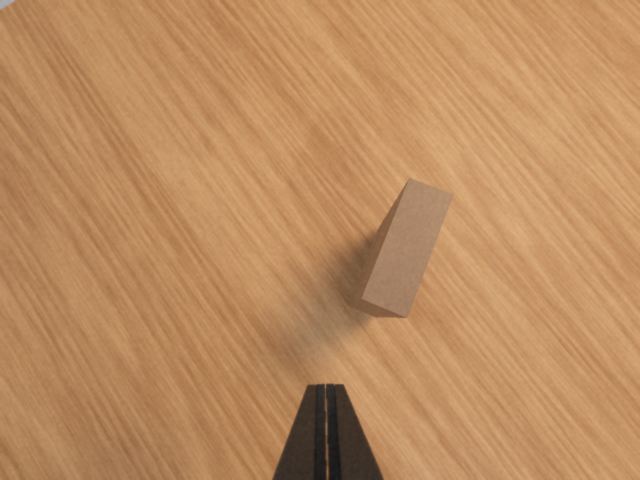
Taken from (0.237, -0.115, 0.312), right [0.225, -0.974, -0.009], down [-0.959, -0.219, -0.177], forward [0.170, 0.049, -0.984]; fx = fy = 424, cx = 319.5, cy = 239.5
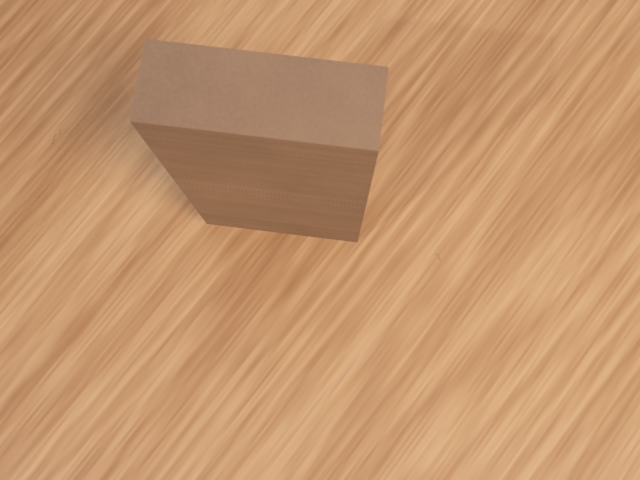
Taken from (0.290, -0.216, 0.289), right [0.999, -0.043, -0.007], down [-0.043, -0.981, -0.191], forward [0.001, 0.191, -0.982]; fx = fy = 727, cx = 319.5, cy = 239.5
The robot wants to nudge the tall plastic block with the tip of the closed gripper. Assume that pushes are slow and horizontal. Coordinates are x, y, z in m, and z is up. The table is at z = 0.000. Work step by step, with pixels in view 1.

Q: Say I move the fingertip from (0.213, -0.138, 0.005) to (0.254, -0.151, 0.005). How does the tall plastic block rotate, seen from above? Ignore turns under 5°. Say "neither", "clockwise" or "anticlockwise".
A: Center of mass: (389, 261)
Path: (348, 358) to (378, 304)
Looking along the push, its line passes 0.012 m right of the center of mass.
Pushing on the right turns it counterclockwise.
Answer: anticlockwise
